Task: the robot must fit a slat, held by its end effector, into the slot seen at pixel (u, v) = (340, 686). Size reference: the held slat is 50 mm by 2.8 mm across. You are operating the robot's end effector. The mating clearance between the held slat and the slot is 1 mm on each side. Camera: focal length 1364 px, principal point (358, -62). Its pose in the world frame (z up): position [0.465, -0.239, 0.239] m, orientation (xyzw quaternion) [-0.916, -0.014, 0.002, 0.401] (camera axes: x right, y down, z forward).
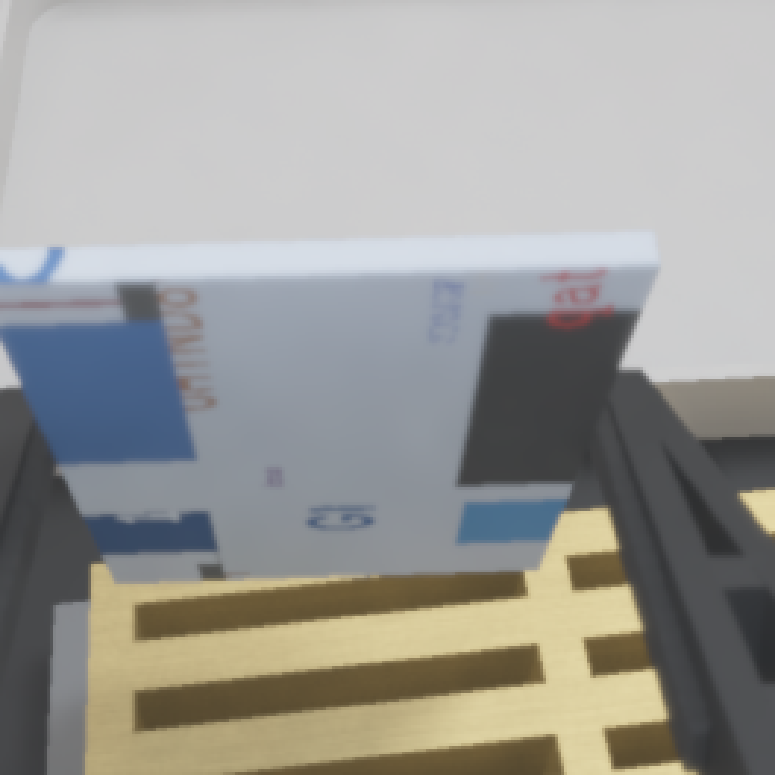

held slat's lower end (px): (327, 565)
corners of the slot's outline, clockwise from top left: (133, 690), (538, 642), (546, 683), (132, 732)
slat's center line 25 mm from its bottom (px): (325, 498)
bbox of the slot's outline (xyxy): [132, 642, 546, 732]
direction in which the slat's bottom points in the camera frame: [-0.01, 0.64, 0.77]
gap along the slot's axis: 21.8 mm
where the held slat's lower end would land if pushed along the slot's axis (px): (329, 636)
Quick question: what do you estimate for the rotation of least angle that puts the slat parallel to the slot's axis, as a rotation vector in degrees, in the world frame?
[-8, 0, 0]
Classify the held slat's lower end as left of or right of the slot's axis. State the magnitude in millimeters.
1.4 mm left
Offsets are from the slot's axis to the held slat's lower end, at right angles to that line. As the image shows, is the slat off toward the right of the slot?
No
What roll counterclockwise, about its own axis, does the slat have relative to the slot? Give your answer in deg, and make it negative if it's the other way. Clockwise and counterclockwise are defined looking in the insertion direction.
-4.4
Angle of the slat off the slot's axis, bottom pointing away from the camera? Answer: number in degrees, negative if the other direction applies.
7.8
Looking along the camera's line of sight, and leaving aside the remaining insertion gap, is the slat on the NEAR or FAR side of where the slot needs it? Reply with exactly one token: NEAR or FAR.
FAR
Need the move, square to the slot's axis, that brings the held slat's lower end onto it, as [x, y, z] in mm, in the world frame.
[1.7, -6.0, 0.0]
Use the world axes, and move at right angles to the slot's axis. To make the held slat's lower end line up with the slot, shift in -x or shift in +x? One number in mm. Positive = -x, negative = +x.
-1.7
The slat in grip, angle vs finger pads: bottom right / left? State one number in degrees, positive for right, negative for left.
0.2
